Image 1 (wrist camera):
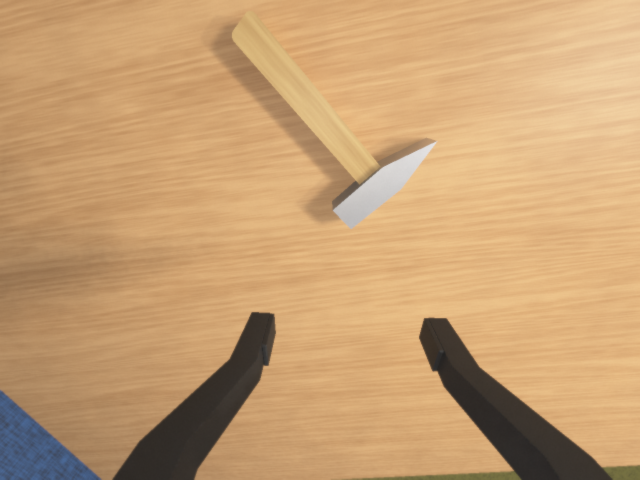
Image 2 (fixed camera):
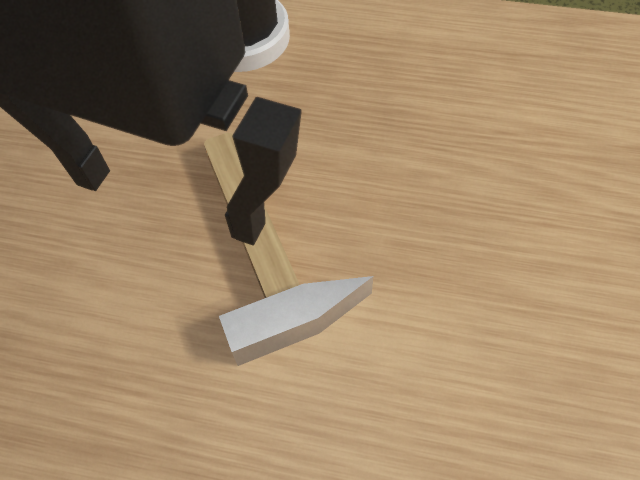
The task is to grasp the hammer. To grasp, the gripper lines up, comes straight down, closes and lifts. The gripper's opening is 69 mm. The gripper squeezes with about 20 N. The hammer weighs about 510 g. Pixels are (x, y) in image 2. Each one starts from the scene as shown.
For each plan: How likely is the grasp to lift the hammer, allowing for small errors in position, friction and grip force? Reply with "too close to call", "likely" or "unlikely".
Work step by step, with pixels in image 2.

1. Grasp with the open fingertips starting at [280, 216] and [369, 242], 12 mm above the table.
Way in: a finger hits the hammer at [268, 215].
Answer: unlikely

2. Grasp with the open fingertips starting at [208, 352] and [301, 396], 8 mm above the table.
Way in: clear.
The fingers overlap it by 18 mm from their tips.
They only catch its edge, so the first finger pushes it aside.
Answer: unlikely
